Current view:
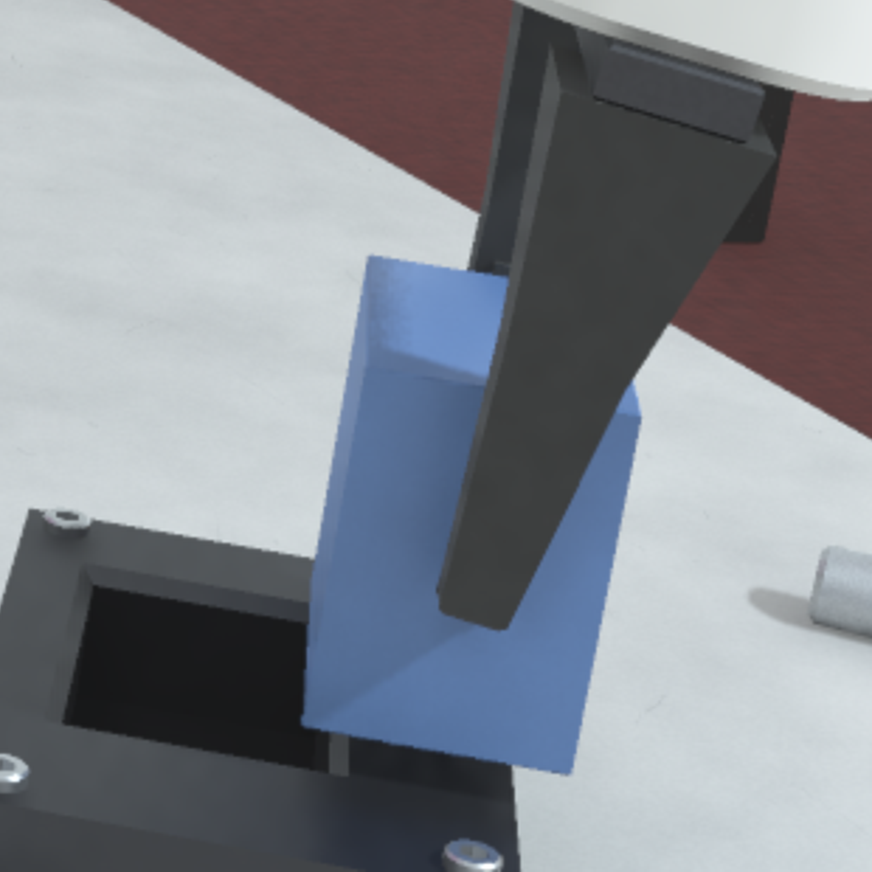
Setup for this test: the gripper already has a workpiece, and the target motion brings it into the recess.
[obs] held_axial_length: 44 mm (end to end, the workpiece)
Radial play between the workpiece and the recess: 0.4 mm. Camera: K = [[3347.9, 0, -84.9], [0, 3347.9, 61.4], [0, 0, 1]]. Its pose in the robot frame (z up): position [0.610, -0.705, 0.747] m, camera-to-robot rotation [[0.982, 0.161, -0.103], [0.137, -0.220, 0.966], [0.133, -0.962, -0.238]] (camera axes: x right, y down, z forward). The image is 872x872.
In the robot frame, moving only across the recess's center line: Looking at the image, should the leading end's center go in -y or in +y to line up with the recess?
+y

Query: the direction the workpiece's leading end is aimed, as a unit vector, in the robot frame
[0.00, 0.00, -1.00]

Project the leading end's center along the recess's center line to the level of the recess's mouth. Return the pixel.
[426, 712]

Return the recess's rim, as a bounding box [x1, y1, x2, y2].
[62, 570, 337, 766]

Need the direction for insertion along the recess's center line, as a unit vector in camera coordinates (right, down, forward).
[-0.13, 0.96, 0.24]

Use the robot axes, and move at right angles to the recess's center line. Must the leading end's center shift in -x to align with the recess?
Yes

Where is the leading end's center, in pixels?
[433, 673]

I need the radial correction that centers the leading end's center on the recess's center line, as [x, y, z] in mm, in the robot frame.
[-26.9, 2.8, 0.0]

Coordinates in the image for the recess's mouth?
[206, 662]

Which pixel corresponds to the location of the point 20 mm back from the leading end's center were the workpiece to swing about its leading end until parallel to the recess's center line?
[462, 518]

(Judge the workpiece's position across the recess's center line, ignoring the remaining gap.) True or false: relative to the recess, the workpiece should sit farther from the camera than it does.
True

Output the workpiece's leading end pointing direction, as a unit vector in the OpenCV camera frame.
[-0.13, 0.96, 0.24]

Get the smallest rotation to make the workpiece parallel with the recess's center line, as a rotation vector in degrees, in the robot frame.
[0, 0, 0]
